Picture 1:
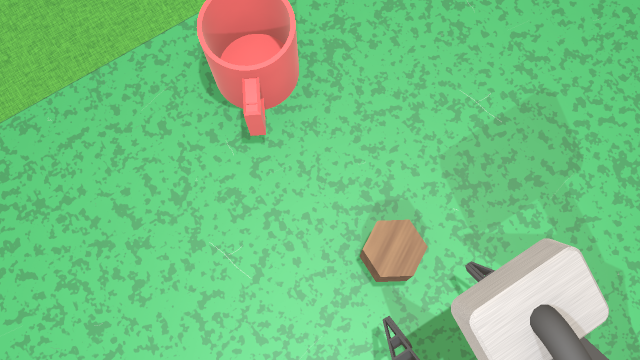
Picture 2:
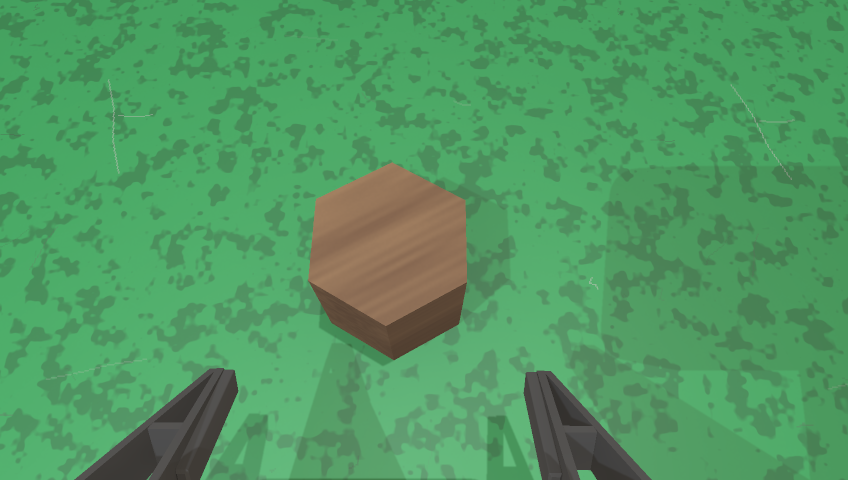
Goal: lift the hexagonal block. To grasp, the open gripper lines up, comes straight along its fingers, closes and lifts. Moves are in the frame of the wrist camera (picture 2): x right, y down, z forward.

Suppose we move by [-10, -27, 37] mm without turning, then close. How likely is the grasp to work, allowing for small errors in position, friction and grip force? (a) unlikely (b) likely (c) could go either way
c

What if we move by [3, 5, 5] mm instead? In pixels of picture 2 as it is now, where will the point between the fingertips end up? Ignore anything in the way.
[396, 397]

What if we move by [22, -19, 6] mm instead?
[480, 288]

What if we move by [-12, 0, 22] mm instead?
[340, 359]

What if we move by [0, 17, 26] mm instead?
[387, 421]
